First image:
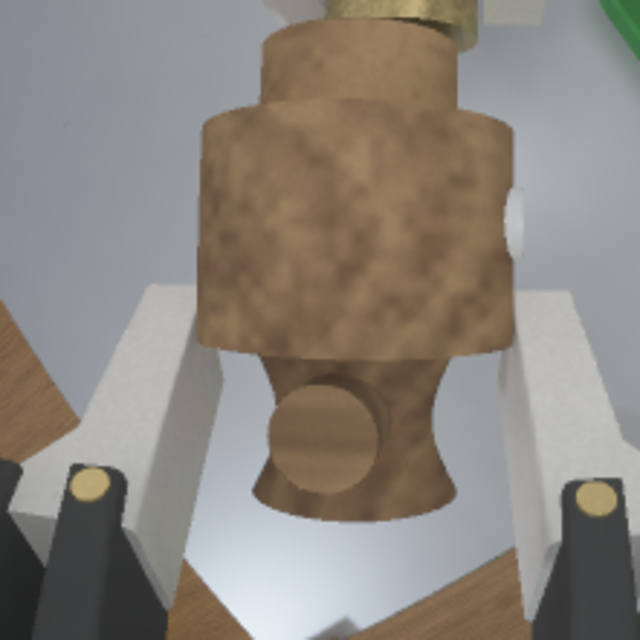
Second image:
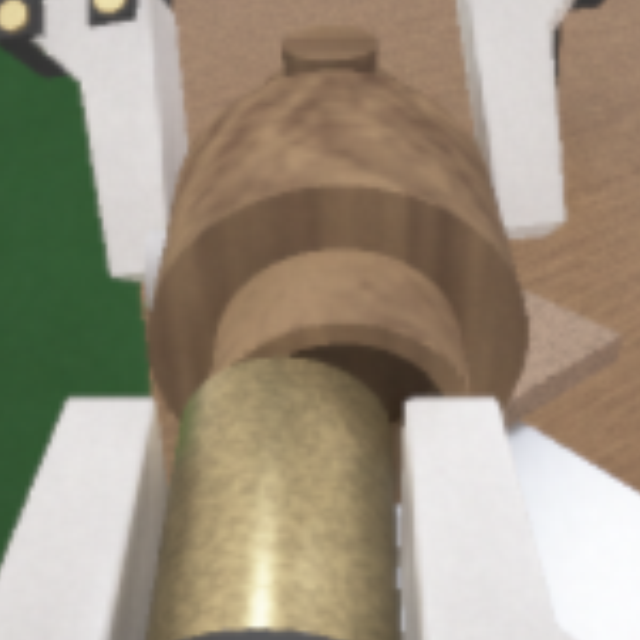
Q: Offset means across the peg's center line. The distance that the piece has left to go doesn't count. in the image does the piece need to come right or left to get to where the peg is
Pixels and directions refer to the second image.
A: left

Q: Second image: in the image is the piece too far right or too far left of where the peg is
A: too far right

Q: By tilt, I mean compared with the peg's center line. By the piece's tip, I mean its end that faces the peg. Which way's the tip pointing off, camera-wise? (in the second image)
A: Away from the camera.

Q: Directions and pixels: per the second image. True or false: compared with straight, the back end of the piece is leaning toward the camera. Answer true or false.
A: true
